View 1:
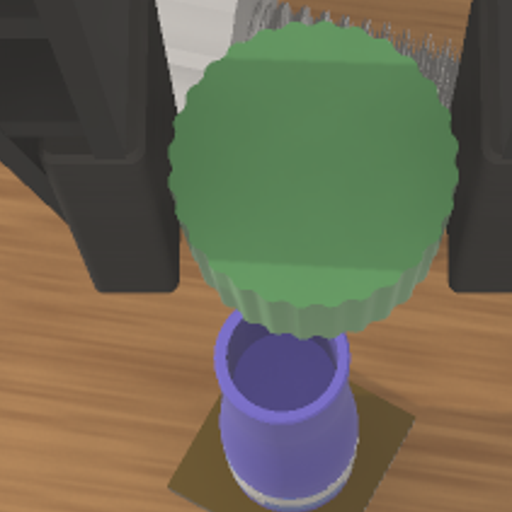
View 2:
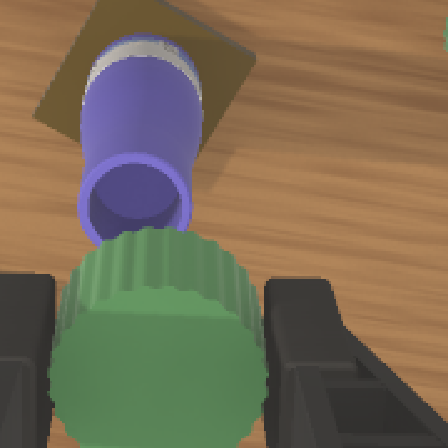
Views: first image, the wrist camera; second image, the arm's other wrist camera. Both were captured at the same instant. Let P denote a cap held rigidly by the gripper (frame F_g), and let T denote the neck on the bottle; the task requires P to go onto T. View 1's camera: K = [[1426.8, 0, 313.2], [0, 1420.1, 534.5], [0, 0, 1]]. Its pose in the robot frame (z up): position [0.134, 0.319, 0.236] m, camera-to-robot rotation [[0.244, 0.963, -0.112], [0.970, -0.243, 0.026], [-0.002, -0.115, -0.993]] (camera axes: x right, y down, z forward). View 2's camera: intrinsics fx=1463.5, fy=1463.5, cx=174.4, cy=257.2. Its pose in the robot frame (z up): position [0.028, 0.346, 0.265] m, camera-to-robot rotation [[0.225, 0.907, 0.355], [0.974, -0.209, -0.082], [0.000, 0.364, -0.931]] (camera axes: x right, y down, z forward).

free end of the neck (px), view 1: (282, 356)
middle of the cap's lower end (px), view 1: (314, 211)
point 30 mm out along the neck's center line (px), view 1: (274, 283)
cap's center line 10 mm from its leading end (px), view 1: (313, 179)
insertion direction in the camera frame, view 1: [0.00, 0.11, 0.99]
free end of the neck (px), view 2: (134, 208)
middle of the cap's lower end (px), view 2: (159, 319)
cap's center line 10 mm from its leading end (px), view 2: (158, 363)
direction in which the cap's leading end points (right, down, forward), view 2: [0.00, -0.44, 0.90]
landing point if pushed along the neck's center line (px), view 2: (162, 192)
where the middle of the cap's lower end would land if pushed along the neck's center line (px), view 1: (314, 337)
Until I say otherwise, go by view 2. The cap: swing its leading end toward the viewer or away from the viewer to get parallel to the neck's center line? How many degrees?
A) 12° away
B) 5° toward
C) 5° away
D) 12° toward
C
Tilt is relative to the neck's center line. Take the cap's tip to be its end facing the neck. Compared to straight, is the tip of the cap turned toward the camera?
Yes
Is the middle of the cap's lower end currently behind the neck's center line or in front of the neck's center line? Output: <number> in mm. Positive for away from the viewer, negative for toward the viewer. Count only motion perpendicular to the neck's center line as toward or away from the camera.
-2.5
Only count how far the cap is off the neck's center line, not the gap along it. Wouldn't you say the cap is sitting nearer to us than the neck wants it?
Yes
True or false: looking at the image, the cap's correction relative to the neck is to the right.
False
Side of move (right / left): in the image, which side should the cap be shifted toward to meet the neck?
Left
